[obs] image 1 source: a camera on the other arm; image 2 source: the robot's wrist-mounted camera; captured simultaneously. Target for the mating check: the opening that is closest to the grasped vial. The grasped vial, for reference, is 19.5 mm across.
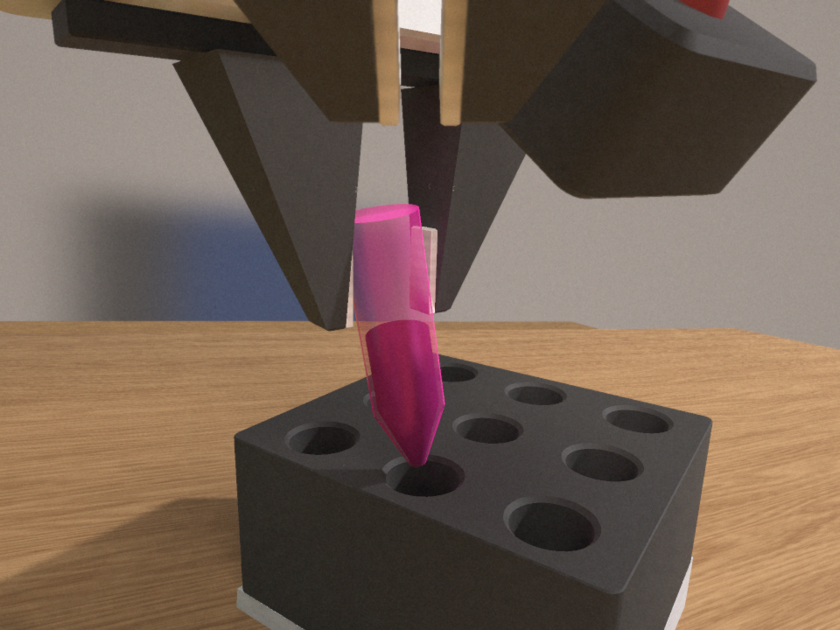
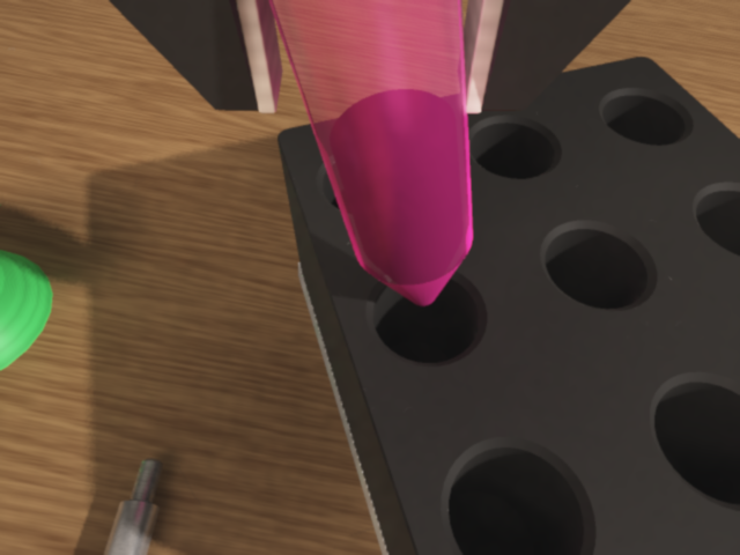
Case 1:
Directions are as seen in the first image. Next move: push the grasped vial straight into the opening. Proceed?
Not yet. Tilt the grasped vial's tail end 9° to the right and 6° further from the camera, pivoting on its leading end. Move the grasped vial 2 mm to the right and 1 mm nearer to the camera. Then push it straight in.
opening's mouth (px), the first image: [422, 473]
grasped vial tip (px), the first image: [417, 461]
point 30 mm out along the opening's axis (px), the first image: [425, 372]
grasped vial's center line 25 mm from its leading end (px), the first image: [404, 382]
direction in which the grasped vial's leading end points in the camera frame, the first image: [0.13, 0.93, 0.35]
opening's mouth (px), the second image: [426, 311]
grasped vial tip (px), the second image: [423, 294]
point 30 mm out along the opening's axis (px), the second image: [444, 203]
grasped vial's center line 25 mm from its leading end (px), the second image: [406, 204]
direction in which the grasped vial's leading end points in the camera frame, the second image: [0.19, 0.57, 0.80]
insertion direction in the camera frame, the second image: [0.00, 0.58, 0.82]
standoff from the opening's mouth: 3 mm
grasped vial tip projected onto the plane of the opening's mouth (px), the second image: [421, 303]
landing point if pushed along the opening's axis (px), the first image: [417, 472]
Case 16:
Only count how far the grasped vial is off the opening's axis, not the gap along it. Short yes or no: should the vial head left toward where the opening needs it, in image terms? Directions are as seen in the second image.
No
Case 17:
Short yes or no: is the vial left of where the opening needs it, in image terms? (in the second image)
Yes
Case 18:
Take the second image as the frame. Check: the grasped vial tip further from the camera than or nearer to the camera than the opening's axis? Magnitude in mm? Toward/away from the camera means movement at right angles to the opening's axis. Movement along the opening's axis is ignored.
2 mm further
